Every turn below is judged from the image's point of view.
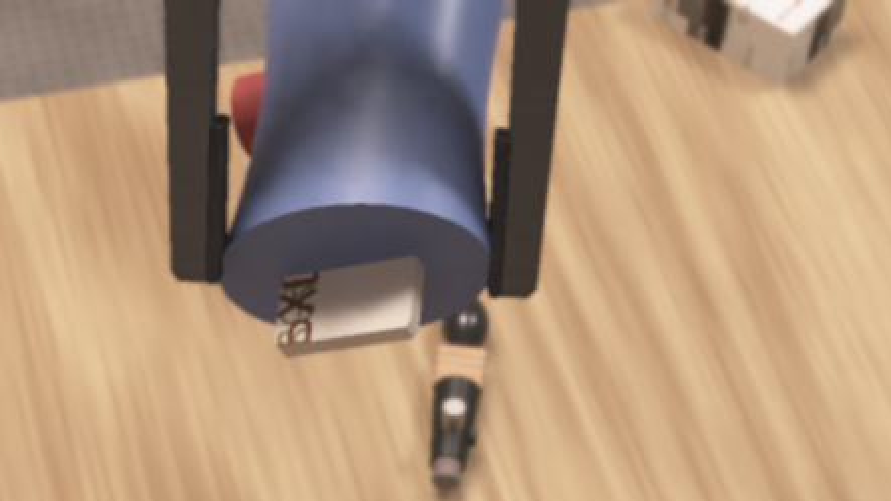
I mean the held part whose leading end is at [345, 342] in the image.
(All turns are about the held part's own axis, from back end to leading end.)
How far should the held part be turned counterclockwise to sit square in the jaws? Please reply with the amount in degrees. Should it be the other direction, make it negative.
-22.6
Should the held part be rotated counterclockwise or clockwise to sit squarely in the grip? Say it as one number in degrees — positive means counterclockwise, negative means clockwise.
-22.6
